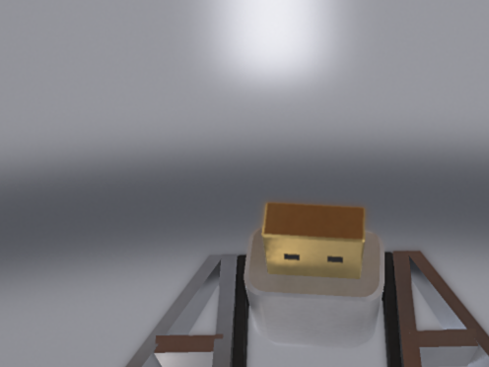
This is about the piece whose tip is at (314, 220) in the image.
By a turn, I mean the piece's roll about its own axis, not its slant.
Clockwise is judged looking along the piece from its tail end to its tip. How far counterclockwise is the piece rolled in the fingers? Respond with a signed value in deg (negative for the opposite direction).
5

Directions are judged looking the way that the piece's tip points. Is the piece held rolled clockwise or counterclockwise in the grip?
Counterclockwise
